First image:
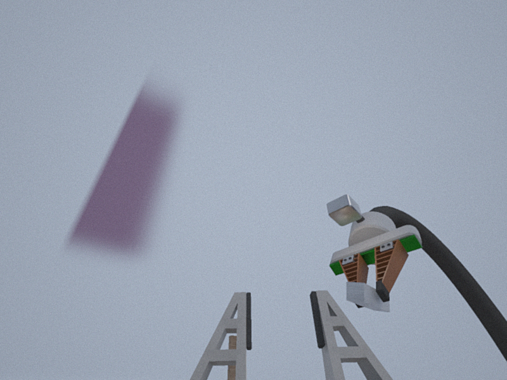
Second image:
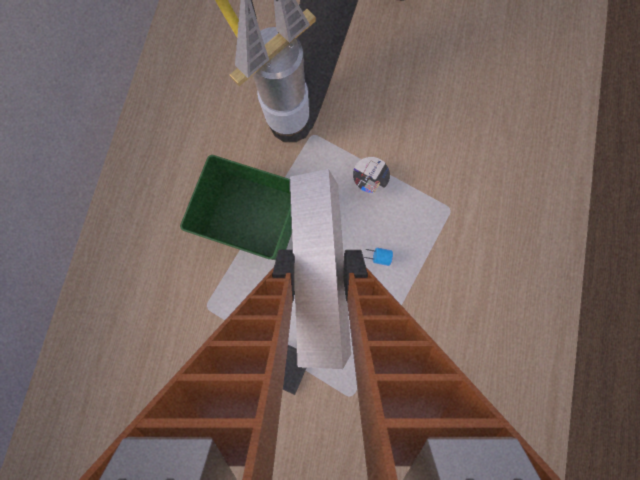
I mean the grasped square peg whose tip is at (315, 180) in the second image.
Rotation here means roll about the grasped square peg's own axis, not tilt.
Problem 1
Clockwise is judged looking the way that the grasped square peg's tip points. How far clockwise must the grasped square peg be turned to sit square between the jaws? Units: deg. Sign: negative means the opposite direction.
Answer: 18

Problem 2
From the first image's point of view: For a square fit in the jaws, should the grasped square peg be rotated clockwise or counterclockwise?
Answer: Counterclockwise

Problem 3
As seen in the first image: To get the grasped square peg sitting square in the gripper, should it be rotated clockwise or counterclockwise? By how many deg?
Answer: Counterclockwise, 18 degrees
